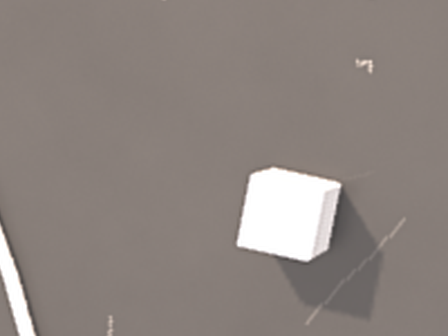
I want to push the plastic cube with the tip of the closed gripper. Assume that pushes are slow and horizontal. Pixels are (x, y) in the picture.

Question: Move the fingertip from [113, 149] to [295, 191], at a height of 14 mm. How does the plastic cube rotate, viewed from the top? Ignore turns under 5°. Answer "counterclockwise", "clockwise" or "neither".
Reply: clockwise
